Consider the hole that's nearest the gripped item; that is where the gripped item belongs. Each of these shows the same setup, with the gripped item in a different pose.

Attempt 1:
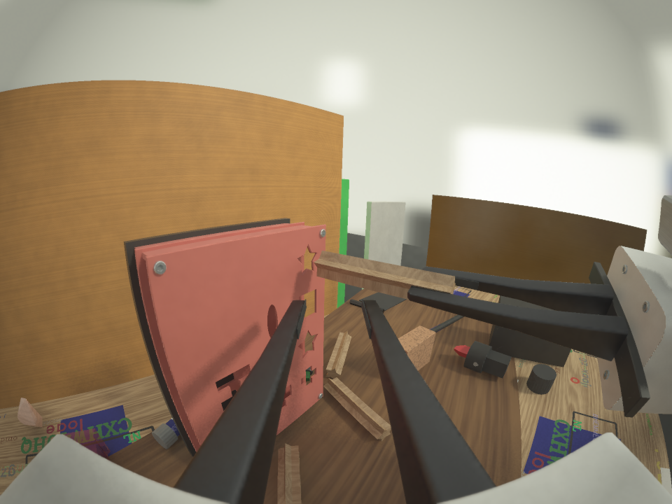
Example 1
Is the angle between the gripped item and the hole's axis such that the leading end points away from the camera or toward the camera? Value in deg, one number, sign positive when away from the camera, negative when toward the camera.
0
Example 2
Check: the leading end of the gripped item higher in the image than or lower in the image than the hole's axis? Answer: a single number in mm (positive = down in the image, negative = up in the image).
0
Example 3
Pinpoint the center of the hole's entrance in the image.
(308, 260)
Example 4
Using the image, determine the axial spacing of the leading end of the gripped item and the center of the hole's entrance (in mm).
12

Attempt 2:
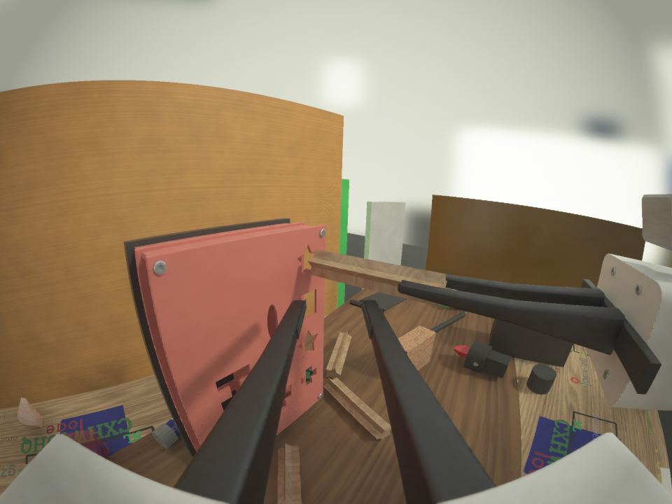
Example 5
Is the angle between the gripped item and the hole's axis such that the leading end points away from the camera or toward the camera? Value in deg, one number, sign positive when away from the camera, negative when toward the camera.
0
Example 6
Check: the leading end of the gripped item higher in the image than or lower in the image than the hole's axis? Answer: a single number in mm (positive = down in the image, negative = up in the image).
0
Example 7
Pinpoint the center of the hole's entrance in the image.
(308, 260)
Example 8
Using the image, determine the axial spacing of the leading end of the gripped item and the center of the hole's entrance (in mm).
7
